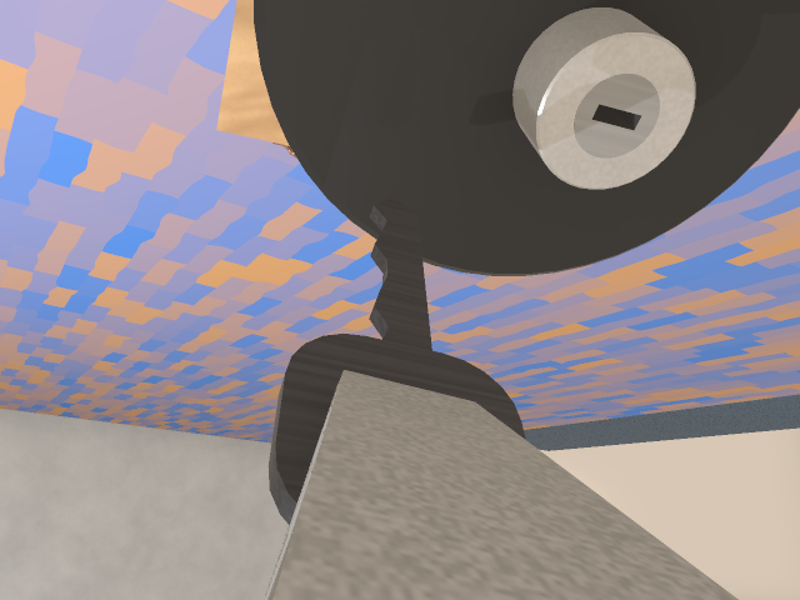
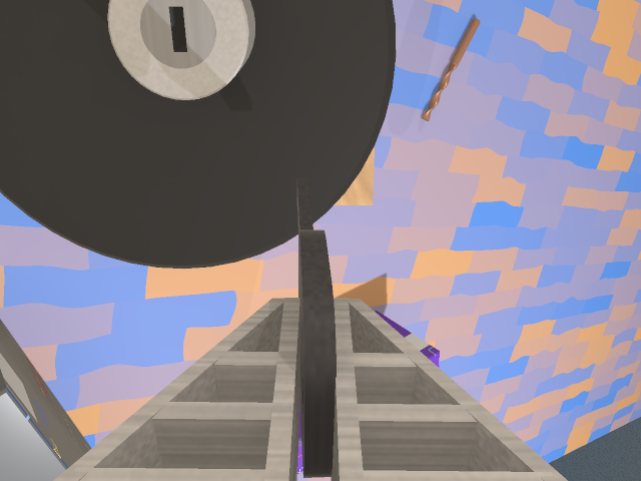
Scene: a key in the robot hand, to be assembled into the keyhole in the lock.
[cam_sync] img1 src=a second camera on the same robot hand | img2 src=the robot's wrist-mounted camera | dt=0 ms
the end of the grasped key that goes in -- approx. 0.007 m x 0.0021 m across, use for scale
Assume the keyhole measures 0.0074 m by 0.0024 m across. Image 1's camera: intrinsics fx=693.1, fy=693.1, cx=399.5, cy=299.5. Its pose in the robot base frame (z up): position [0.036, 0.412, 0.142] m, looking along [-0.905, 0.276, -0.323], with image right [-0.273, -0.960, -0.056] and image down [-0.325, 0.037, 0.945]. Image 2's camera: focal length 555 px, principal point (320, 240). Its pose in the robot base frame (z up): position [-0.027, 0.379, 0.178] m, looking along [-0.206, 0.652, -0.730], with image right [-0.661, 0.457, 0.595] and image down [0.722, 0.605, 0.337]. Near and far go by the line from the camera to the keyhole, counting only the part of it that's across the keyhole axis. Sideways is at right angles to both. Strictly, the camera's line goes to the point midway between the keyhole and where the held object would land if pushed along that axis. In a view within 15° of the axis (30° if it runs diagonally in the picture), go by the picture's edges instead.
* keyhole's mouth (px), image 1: (616, 117)
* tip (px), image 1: (392, 206)
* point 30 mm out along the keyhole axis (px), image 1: (718, 221)
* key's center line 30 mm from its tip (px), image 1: (399, 337)
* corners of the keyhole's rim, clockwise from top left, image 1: (598, 104), (641, 115), (634, 130), (591, 119)
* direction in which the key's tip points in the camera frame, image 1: [-0.04, -0.61, 0.79]
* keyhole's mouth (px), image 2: (178, 29)
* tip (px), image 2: (302, 188)
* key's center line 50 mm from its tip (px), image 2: (315, 372)
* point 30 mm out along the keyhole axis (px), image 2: (126, 48)
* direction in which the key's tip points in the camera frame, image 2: [-0.06, -0.51, 0.86]
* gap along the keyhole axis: 1.3 mm
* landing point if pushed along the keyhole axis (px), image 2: (302, 186)
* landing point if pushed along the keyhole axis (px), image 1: (391, 202)
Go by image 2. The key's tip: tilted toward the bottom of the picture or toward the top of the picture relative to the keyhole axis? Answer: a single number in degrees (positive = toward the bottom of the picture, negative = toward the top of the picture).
-5
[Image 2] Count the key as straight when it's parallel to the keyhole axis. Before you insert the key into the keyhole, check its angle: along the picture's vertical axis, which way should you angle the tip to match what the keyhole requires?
Down
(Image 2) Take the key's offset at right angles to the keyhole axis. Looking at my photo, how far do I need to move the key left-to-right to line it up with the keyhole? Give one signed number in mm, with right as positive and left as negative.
-21.1 mm
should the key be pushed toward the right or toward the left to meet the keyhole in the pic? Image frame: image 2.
toward the left
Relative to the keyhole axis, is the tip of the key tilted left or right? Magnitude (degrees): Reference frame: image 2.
left, 2°
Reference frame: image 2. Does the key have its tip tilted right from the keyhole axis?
no
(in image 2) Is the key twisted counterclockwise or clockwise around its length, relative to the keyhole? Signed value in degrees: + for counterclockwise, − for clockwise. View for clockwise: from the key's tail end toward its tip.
-1
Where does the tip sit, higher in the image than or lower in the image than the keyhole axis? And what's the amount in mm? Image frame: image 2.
lower, 28.7 mm
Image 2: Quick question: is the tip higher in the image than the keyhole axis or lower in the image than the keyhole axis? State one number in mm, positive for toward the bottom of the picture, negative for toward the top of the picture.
28.7
